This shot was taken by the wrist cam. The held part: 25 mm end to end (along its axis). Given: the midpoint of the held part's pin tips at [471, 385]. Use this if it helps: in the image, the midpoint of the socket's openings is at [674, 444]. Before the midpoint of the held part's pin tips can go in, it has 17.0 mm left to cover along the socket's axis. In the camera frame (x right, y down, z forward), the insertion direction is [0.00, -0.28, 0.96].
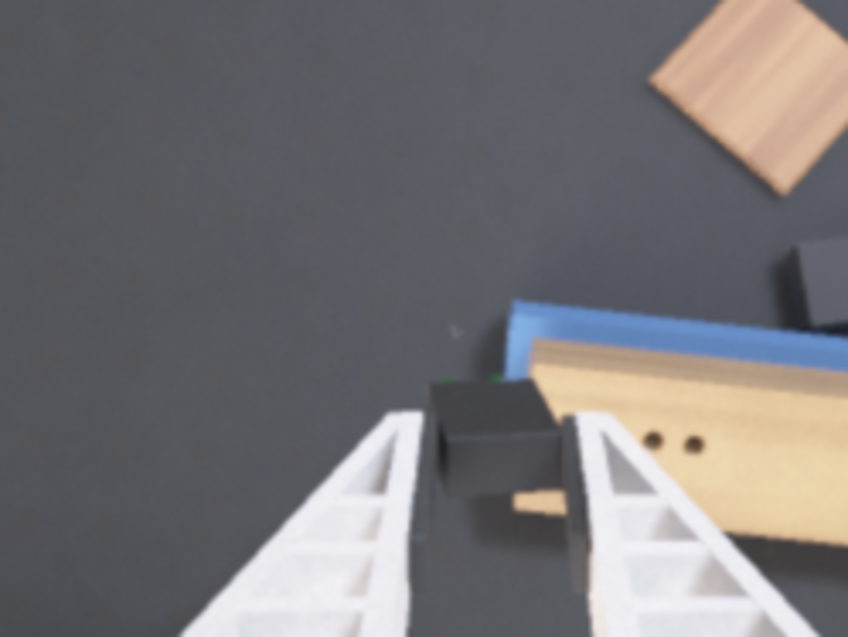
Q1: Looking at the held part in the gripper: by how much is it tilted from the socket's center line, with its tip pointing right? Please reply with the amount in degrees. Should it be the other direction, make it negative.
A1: -8
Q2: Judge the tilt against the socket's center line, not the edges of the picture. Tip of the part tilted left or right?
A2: Left
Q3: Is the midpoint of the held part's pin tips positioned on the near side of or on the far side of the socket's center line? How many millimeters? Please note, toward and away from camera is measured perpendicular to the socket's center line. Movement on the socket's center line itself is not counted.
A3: 17.0 mm to the near side
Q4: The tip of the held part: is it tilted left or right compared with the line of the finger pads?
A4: Left
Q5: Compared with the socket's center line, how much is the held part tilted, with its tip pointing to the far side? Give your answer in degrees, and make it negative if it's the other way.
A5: +1
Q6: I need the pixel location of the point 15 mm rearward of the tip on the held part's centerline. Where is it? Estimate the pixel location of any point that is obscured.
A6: [490, 431]
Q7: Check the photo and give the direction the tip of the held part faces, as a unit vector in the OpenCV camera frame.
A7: [-0.14, -0.23, 0.96]
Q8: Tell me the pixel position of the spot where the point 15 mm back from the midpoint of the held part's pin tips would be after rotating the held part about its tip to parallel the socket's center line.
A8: [469, 438]
